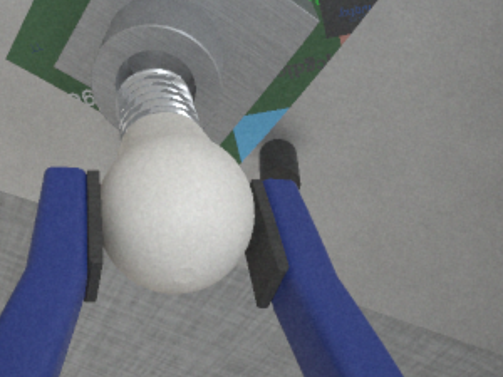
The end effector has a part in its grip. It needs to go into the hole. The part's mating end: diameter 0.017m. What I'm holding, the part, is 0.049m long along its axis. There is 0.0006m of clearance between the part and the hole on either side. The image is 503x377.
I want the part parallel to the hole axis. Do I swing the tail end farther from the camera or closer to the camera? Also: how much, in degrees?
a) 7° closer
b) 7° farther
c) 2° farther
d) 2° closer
d

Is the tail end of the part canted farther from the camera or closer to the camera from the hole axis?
Farther

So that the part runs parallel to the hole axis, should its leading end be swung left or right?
Right

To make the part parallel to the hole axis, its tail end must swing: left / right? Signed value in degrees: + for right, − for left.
-14

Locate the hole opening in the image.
(155, 87)

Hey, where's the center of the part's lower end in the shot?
(153, 99)

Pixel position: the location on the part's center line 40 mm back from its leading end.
(178, 234)

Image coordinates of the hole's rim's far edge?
(147, 121)

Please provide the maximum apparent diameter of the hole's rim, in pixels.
82 px

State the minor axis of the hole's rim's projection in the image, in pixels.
71 px

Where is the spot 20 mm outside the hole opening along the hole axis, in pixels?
(144, 135)

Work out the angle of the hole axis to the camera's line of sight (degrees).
28°

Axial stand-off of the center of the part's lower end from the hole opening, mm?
3.4 mm

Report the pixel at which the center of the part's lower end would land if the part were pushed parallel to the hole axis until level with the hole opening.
(154, 92)

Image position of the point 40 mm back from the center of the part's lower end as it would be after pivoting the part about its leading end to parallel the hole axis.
(123, 217)

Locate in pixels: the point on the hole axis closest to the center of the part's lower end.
(153, 95)

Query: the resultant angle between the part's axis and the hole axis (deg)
14°
